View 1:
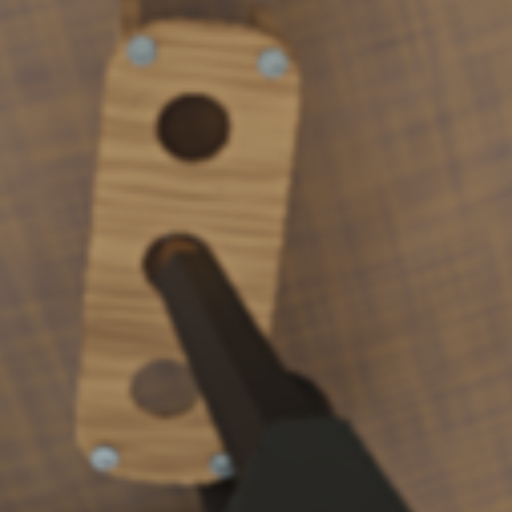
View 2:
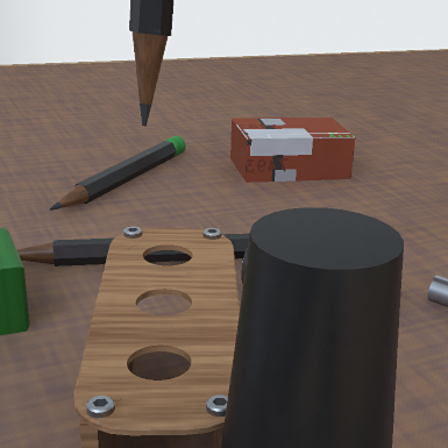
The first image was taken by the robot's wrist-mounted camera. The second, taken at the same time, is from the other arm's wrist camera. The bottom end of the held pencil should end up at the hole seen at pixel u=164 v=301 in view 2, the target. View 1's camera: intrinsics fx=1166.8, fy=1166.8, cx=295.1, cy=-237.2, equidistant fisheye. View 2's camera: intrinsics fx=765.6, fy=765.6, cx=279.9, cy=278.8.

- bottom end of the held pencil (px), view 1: (169, 237)
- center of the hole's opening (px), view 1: (178, 265)
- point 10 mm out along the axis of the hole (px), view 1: (181, 290)
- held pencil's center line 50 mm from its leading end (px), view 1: (239, 374)
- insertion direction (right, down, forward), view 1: [-0.15, 0.01, 0.99]
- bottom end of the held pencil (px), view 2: (144, 125)
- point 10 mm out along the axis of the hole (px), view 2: (163, 261)
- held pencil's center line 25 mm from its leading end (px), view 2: (151, 10)
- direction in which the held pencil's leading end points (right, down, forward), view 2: [-0.12, 0.94, 0.32]
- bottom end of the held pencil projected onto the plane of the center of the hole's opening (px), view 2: (146, 263)
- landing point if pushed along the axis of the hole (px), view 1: (160, 155)
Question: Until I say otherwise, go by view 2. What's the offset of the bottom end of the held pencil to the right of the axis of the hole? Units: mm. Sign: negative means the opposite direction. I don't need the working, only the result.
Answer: -3.9
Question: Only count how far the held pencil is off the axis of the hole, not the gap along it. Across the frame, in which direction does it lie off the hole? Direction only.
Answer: left
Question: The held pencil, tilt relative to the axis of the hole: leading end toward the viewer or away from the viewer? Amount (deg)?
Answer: toward, 7 deg
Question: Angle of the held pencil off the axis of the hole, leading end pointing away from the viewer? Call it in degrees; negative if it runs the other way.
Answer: -7
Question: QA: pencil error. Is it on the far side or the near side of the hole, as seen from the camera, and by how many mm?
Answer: Far side, 19.9 mm
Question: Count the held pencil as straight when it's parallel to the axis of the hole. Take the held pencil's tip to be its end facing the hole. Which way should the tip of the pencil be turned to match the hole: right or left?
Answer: Right
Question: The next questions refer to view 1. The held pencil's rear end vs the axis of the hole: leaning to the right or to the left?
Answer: right
